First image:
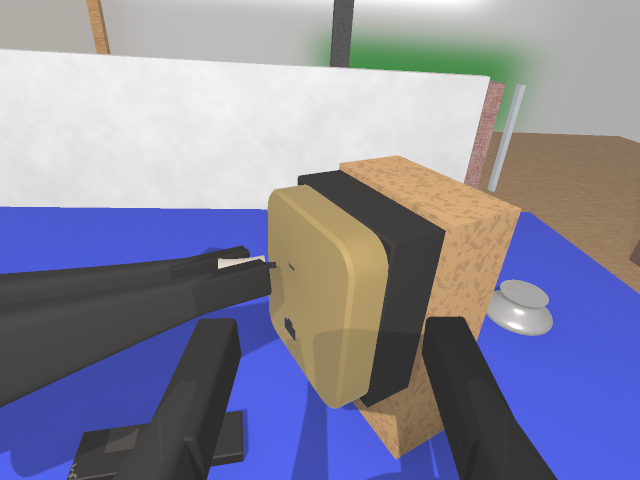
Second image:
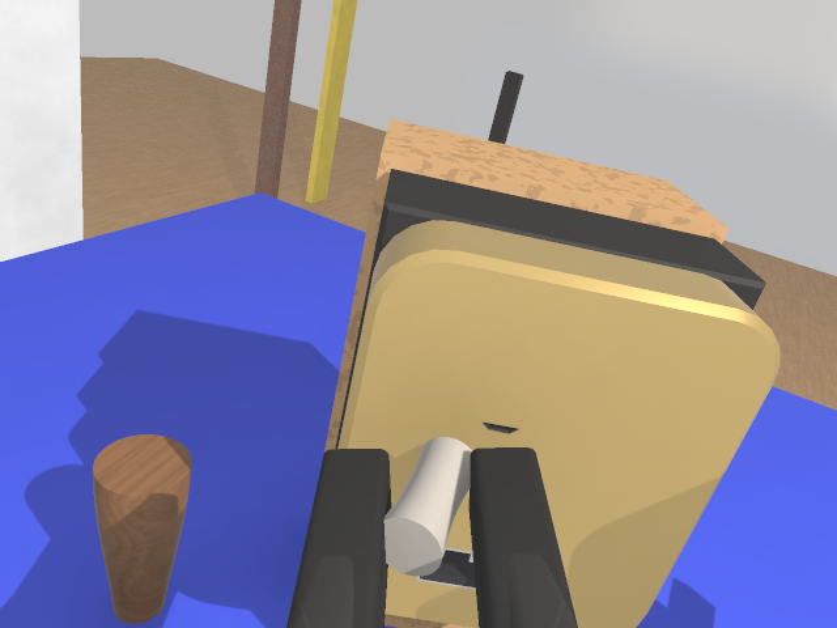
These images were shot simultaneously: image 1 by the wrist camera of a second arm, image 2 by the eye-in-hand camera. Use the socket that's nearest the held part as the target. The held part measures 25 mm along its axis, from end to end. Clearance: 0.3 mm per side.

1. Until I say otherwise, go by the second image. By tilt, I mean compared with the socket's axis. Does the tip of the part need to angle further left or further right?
Further left
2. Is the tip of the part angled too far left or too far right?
Too far right
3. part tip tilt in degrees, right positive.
18
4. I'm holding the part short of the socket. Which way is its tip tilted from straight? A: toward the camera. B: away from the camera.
B
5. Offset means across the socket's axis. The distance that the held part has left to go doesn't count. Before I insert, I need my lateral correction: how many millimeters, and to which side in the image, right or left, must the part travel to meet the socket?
7.6 mm, right
